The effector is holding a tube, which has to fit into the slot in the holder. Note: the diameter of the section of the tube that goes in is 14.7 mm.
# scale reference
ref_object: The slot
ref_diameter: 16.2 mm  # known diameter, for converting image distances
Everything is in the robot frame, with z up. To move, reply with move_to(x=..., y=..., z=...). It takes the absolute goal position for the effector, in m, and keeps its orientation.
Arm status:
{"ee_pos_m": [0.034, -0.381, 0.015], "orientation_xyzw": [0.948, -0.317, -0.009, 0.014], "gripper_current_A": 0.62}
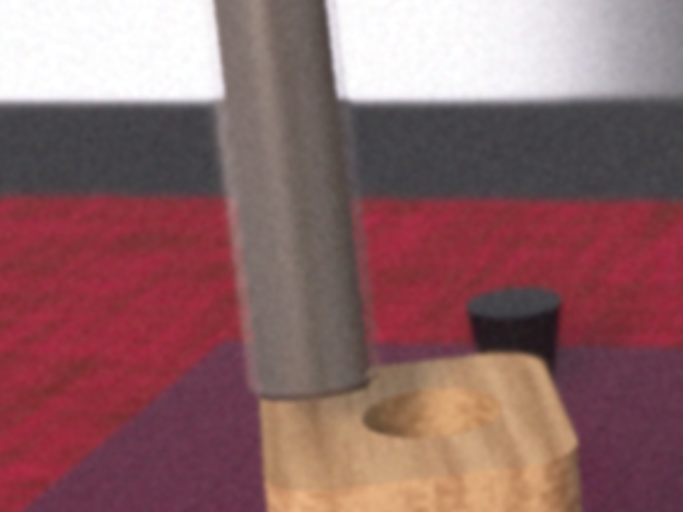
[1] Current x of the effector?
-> 0.034

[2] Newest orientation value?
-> [0.948, -0.317, -0.009, 0.014]

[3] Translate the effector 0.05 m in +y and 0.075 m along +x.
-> move_to(x=0.109, y=-0.331, z=0.015)

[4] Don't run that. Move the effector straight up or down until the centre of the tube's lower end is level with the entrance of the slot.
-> move_to(x=0.034, y=-0.381, z=0.010)
